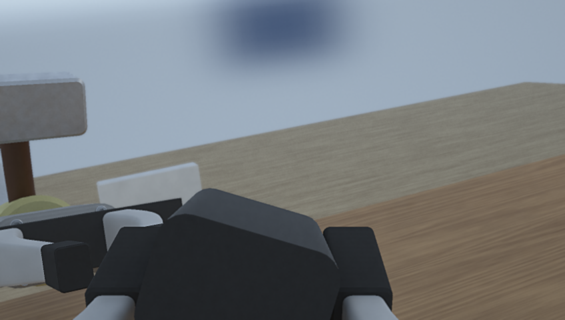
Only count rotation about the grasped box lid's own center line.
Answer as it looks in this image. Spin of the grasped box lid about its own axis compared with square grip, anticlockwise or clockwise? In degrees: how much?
clockwise, 16.6°
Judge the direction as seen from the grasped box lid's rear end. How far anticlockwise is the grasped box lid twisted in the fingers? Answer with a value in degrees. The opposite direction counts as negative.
-16.6
